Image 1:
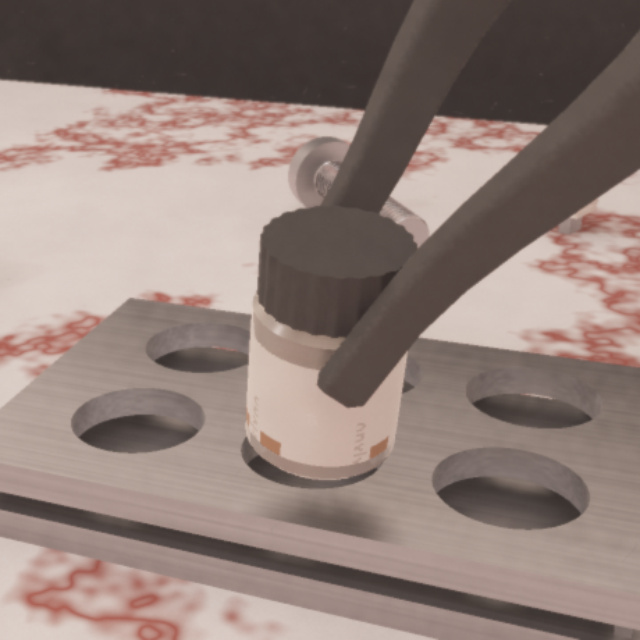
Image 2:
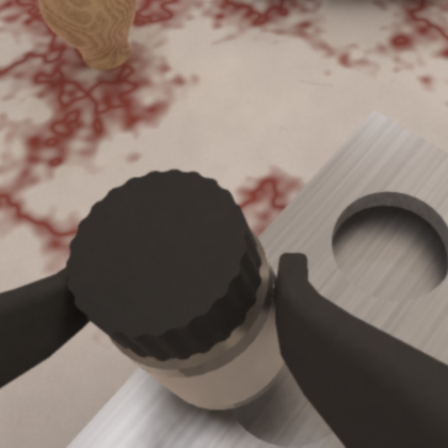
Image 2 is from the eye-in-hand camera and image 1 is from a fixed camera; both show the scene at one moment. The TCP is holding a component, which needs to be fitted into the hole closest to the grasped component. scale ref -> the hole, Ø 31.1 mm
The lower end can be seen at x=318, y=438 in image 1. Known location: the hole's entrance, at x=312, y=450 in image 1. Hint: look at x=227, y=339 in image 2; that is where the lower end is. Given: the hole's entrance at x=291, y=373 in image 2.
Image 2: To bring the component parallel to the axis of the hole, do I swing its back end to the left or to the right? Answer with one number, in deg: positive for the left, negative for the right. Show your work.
Lower end at x=227, y=339
30 mm back along its center line: x=185, y=285
If it were straight, that would be at x=210, y=284
The difference has a component of 25.7 px to the left
At about 5.88 px/mm, that's 25.7 / 5.88 = 4.4 mm
Its back end leans asin(4.4 / 30) = 8° that way, so its lower end points to the right
Answer: -8
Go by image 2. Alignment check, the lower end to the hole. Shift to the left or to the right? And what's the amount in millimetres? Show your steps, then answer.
Lower end at x=227, y=339, hole at x=291, y=373
Gap along the axis ≈ 11.2 mm
Pushed straight in, it lands at x=231, y=355
Its miss has a component of 56.2 px to the left
Scale that way ≈ 4.42 px/mm
Offset = 56.2 / 4.42 = 12.7 mm
Answer: 12.7 mm right
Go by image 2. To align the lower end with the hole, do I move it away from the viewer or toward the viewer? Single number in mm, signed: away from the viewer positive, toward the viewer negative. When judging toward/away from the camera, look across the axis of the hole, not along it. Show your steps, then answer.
Image 2: lower end at x=227, y=339, hole at x=291, y=373
Image 1: lower end at x=318, y=438, hole at x=312, y=450
Let g be the gap along the axis, d the offset away from image 2's camera, and s the offset to the right in image 2
s ≈ -12.7 mm
In image 2 it looks 7.2 mm out along the axis: 0.26 g + 0.95 d + 0.16 s = 7.2
In image 1 it looks 2.4 mm out along the axis: 0.86 g - 0.27 d + 0.42 s = 2.4
Solving: g = 11.1 mm, d = 6.7 mm
Answer: -6.7
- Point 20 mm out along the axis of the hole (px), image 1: x=314, y=367
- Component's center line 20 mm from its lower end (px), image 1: x=326, y=356
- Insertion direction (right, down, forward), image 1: [0.02, 0.92, 0.39]
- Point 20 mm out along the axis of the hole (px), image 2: x=291, y=346
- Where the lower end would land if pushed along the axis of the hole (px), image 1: x=317, y=486
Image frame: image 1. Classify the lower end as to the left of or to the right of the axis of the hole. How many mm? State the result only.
1.3 mm right
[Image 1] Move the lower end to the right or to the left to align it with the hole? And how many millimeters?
1.3 mm left
